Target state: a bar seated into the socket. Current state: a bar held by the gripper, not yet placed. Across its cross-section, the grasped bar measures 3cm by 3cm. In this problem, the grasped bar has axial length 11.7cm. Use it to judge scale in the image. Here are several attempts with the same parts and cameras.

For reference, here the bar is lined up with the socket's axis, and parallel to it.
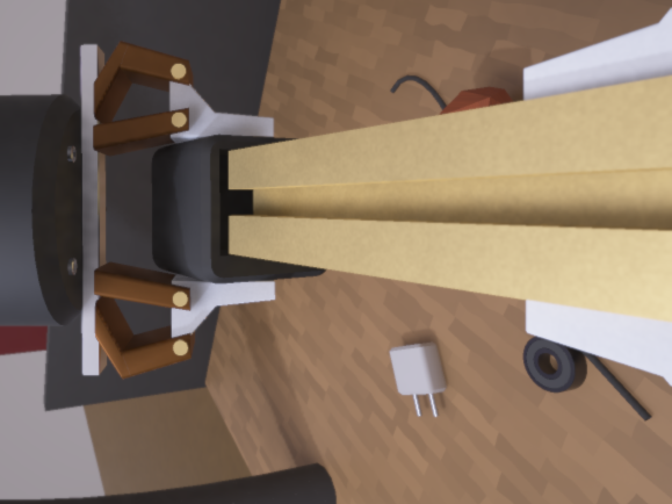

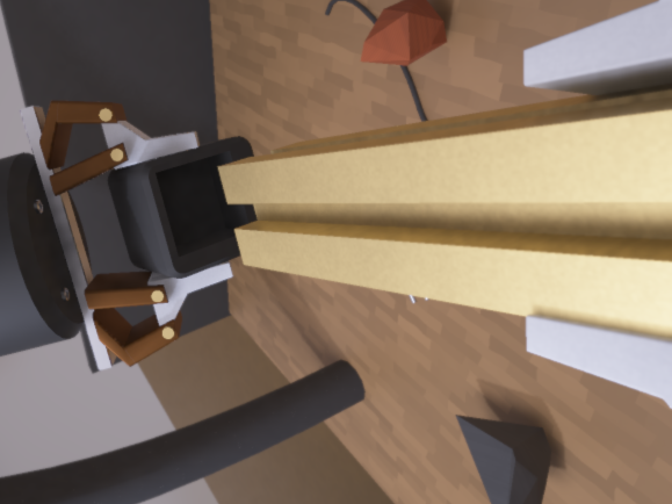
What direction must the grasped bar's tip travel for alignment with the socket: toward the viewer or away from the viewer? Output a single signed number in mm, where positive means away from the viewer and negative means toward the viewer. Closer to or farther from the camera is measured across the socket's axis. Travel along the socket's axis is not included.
0
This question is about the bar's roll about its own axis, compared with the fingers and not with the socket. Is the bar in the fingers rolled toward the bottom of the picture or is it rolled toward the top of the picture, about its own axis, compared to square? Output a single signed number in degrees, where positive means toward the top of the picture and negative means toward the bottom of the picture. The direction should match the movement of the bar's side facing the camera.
-16
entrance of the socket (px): [204, 202]
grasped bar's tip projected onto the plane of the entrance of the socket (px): [205, 202]

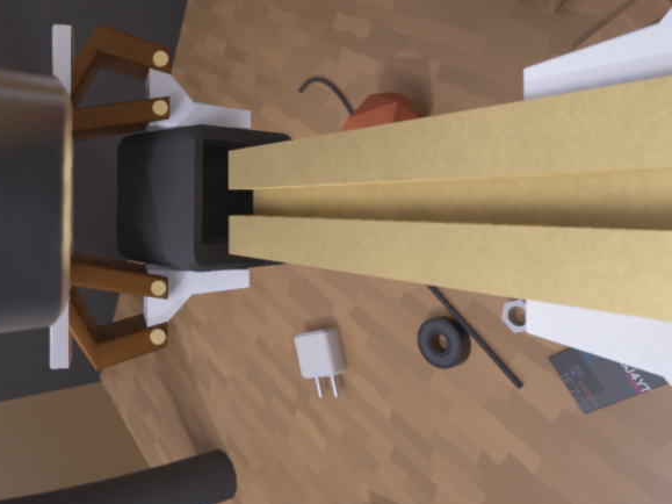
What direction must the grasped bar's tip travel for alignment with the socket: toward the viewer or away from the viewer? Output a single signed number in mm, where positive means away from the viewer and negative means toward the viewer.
-2
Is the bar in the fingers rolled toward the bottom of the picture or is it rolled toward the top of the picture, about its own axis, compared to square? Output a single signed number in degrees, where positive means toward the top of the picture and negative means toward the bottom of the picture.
0
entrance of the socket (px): [241, 192]
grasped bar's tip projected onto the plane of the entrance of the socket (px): [245, 201]

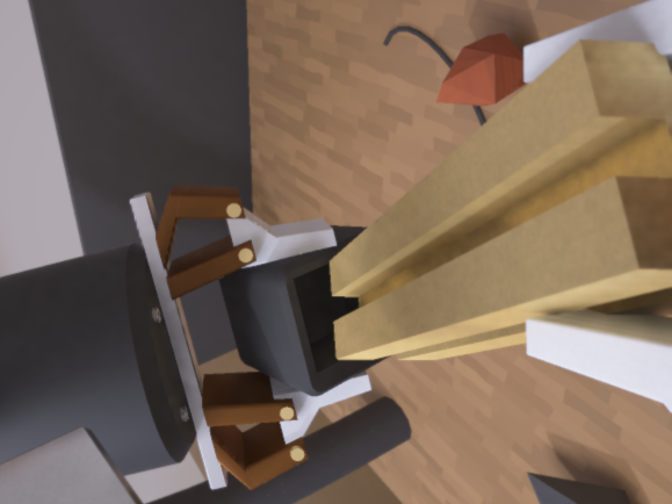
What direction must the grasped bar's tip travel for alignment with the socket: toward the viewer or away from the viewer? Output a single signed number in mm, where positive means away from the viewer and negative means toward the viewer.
-3
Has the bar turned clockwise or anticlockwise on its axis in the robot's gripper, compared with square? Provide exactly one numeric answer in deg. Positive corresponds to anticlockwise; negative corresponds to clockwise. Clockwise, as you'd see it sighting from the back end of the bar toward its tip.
-2
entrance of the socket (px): [343, 308]
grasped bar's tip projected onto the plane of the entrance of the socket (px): [352, 303]

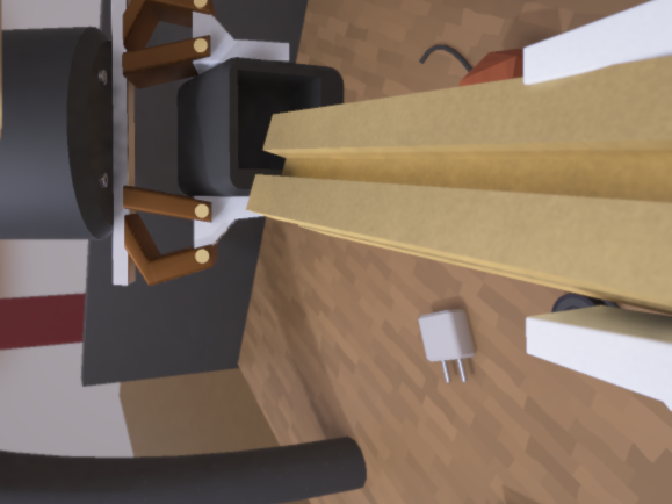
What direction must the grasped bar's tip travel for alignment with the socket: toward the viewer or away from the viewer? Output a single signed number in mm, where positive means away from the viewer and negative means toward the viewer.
4
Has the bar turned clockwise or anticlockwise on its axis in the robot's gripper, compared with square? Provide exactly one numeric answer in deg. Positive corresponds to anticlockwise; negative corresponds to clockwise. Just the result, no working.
-16
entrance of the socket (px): [280, 121]
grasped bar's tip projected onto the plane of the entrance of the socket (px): [278, 178]

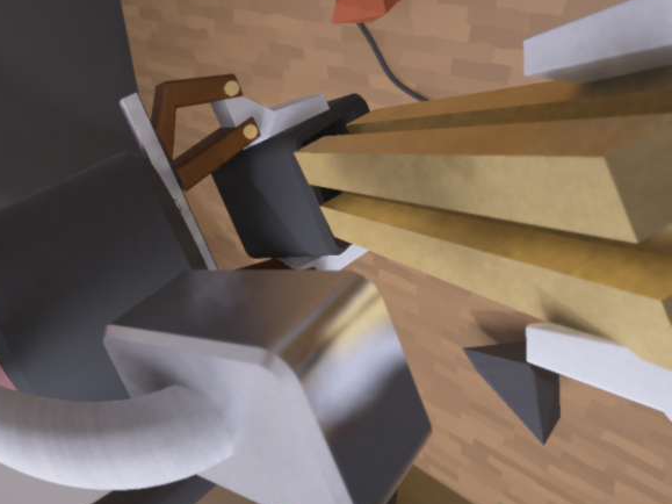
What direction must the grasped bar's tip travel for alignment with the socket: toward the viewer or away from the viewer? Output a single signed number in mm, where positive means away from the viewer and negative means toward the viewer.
9
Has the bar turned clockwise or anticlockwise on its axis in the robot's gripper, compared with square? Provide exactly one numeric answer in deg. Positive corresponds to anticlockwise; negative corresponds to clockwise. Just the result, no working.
28
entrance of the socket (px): [345, 168]
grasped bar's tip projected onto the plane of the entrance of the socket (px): [329, 177]

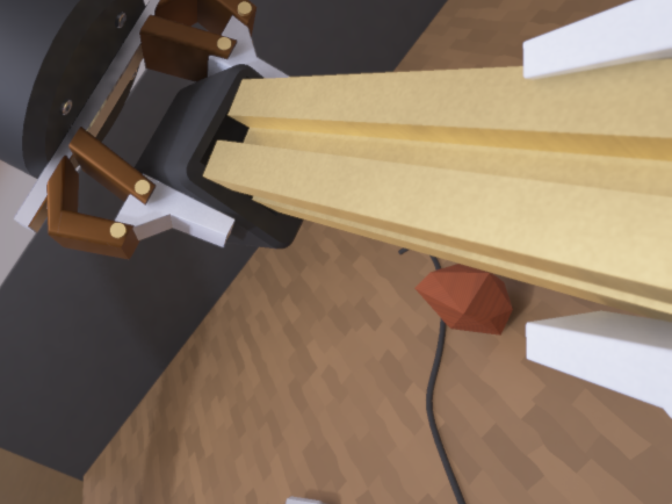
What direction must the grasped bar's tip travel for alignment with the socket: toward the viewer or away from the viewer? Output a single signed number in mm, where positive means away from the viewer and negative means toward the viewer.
6
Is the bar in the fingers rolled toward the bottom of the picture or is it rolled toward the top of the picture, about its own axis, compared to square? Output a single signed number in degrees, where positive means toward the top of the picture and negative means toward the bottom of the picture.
21
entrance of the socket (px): [261, 146]
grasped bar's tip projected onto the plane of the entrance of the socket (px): [247, 150]

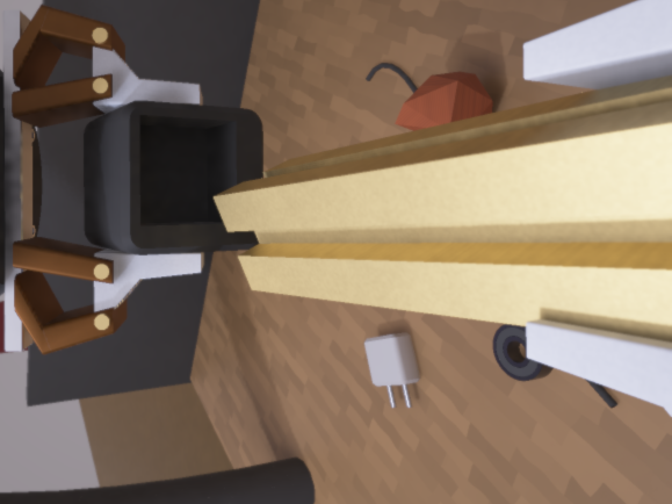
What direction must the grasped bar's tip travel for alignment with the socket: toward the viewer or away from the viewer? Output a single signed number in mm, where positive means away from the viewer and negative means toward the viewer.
-23
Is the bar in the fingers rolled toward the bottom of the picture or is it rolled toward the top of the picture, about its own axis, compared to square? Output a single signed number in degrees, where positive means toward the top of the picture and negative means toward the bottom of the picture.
-23
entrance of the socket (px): [190, 171]
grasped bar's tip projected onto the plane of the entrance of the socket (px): [255, 221]
